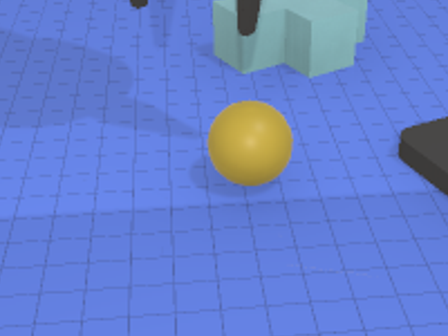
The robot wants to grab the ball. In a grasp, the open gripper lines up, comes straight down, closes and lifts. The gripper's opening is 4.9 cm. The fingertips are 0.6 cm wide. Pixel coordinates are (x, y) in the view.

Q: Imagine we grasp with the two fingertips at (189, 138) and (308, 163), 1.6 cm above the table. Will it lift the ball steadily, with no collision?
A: Yes.
